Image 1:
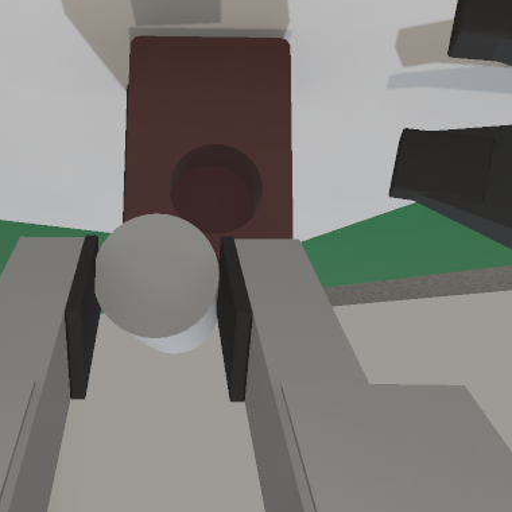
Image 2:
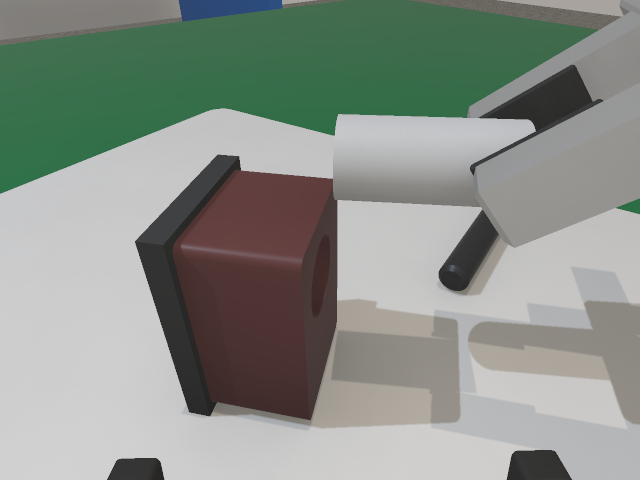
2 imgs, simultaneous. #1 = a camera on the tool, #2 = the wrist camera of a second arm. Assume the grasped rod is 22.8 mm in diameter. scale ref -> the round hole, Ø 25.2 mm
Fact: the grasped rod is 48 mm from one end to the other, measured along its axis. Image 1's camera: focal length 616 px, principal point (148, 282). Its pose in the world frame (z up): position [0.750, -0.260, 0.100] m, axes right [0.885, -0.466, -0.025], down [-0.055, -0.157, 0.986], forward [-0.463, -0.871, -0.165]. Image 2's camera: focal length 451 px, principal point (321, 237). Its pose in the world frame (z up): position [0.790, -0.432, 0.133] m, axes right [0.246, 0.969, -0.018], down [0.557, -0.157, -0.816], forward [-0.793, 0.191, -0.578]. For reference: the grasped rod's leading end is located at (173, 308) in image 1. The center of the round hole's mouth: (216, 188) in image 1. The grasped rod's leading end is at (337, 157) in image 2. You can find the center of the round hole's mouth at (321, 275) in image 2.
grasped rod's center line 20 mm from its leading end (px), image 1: (167, 297)
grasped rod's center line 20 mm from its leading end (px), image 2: (411, 160)
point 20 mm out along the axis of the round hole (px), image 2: (389, 284)
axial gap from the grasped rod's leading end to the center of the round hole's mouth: 2.6 mm
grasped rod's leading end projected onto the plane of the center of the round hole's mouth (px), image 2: (327, 157)
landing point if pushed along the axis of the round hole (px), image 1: (173, 310)

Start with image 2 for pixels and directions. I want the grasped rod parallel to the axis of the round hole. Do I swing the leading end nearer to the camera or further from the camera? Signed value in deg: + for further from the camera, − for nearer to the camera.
+4.6

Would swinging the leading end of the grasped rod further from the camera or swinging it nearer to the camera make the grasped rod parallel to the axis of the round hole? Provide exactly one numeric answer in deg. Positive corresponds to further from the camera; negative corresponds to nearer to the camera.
+4.6

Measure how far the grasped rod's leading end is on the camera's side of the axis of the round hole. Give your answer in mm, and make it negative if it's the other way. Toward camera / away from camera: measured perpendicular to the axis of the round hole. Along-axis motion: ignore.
+9.4

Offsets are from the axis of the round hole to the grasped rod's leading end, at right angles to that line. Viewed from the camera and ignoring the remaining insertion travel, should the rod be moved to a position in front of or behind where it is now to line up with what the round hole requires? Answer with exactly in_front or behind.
behind

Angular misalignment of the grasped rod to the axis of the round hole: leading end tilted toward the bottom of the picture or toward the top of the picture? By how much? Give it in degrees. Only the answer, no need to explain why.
down, 2.9°

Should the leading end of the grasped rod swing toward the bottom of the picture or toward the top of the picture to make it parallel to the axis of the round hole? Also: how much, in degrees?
up, 2.9°
